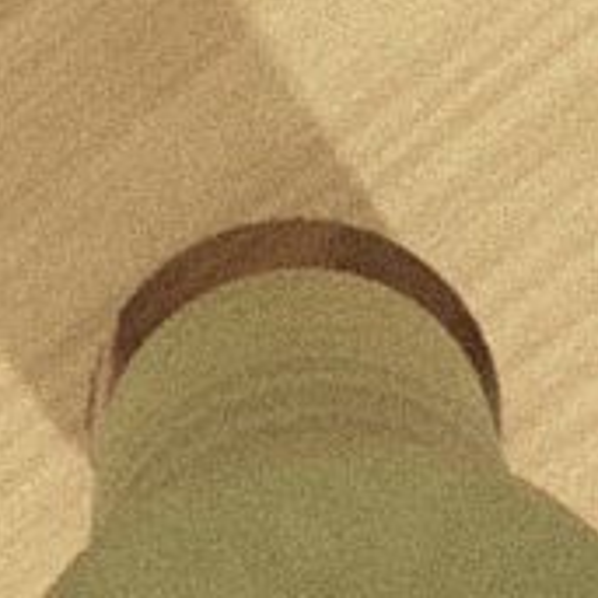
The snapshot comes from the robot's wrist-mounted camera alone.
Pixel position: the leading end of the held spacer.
(297, 462)
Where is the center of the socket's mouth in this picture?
(295, 421)
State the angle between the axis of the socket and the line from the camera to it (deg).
20°
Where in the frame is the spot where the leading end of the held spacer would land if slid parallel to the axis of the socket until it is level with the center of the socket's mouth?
(301, 428)
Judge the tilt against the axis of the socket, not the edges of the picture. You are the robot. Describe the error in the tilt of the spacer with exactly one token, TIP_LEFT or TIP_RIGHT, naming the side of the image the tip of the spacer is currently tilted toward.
TIP_LEFT
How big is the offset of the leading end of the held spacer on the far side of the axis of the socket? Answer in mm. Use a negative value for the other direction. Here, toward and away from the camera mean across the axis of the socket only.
0.3
